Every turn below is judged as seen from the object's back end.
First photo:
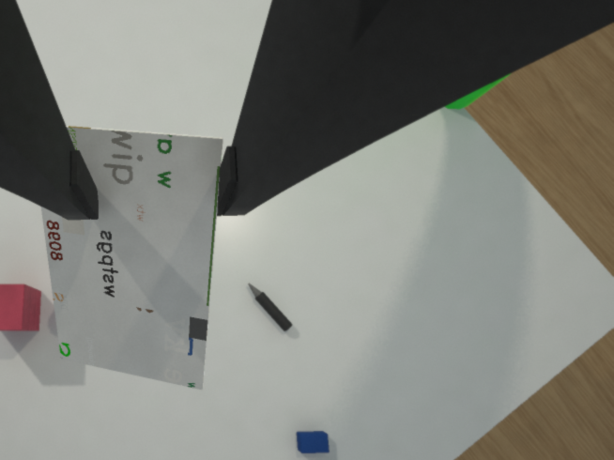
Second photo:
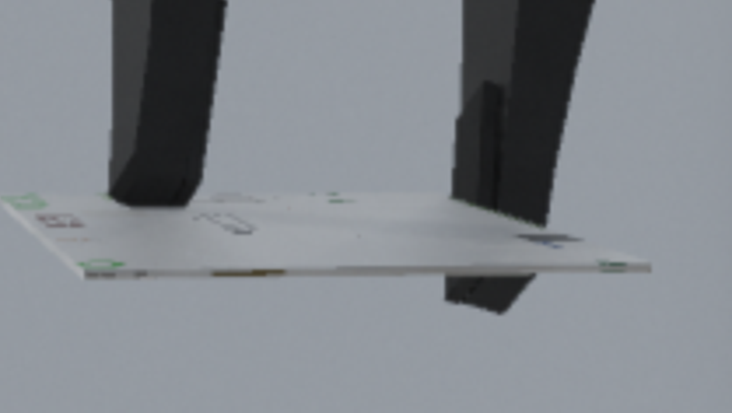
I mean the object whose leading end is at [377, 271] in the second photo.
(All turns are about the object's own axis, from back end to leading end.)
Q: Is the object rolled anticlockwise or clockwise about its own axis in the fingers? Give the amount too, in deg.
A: 17° clockwise
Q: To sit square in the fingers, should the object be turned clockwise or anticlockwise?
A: anticlockwise
